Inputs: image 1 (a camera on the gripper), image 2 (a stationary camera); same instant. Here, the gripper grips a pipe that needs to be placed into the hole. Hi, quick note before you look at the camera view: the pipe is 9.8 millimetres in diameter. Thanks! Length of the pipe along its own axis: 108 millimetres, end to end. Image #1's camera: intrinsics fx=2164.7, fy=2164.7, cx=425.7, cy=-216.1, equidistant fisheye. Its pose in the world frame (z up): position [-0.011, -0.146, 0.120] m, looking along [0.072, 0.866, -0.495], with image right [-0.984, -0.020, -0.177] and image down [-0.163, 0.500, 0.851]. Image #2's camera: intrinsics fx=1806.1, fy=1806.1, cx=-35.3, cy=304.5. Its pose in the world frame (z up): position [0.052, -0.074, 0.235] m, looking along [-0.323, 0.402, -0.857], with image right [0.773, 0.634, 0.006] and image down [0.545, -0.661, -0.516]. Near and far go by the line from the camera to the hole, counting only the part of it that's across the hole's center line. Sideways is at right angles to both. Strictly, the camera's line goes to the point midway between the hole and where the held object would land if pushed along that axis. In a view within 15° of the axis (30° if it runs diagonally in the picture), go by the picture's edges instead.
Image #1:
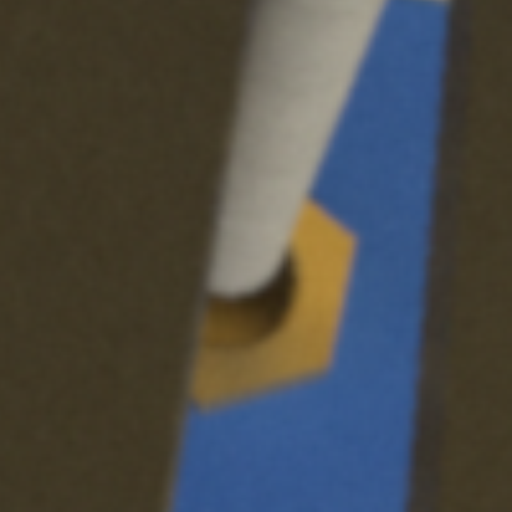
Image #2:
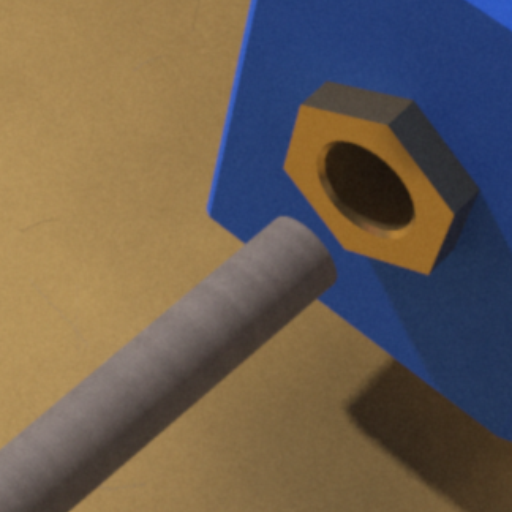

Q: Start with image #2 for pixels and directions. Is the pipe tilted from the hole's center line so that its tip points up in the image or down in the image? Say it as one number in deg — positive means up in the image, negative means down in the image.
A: -3
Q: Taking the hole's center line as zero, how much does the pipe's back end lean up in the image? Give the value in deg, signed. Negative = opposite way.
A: 3
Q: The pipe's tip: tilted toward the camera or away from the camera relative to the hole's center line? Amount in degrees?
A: Toward, 6°
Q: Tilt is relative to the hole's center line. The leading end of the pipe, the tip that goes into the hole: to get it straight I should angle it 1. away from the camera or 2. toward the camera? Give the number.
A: 1
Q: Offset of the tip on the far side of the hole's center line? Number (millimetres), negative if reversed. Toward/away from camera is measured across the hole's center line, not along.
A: -0.1
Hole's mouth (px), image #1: (228, 277)
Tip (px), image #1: (227, 241)
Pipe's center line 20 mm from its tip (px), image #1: (256, 154)
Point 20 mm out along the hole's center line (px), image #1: (233, 212)
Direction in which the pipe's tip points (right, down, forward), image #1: [-0.19, 0.53, 0.82]
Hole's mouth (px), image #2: (364, 190)
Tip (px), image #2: (304, 251)
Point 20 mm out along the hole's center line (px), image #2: (253, 296)
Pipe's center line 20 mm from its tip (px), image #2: (176, 360)
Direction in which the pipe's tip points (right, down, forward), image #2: [0.75, -0.60, 0.27]
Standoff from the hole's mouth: 11.4 mm
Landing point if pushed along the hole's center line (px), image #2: (367, 191)
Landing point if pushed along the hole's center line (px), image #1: (225, 276)
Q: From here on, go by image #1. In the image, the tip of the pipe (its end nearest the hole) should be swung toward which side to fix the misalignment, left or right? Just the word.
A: right
